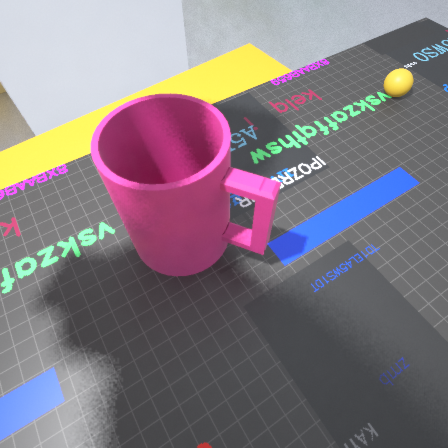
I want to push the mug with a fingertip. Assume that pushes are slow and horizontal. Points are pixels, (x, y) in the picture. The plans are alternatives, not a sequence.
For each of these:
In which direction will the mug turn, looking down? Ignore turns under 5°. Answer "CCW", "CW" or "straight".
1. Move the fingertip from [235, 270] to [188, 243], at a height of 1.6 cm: CW
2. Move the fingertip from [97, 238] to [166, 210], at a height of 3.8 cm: straight
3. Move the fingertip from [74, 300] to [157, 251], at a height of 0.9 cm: straight
